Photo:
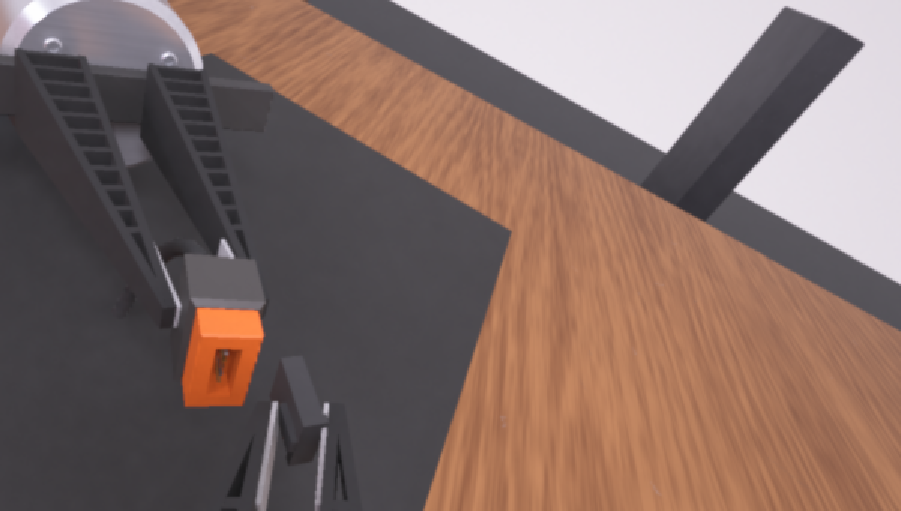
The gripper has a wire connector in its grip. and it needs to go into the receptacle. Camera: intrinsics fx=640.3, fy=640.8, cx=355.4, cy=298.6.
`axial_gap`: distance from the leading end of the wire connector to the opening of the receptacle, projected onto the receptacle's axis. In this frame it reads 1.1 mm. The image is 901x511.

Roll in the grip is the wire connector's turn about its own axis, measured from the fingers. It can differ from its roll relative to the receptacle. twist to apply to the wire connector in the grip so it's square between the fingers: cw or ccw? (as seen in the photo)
ccw
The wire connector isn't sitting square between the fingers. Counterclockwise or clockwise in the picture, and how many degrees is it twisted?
Clockwise, 16°
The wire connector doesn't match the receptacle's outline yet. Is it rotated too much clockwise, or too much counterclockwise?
It's rotated too much counterclockwise.
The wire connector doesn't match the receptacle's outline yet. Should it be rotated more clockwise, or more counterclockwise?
It should be rotated more clockwise.
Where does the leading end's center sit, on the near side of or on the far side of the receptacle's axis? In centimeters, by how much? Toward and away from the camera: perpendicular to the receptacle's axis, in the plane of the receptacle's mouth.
0.33 cm to the far side
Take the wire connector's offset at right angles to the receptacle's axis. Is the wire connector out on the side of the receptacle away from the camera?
Yes
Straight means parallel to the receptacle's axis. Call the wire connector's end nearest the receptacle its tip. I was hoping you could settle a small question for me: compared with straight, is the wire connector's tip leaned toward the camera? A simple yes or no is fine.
Yes
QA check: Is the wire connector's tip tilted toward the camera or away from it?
The tip is tilted 8° toward the camera.
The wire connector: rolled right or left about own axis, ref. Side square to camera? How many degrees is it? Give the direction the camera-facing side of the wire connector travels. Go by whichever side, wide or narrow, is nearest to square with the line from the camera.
21° right
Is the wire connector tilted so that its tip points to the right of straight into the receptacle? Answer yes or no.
no
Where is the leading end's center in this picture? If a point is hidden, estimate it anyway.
(285, 375)
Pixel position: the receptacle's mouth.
(223, 373)
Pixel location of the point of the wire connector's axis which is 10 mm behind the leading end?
(298, 416)
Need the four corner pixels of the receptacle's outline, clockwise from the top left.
(216, 348), (242, 349), (229, 396), (204, 396)
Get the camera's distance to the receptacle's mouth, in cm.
13.1 cm
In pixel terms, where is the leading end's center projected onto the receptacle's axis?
(224, 377)
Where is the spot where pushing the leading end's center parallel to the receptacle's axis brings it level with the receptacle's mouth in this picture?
(284, 371)
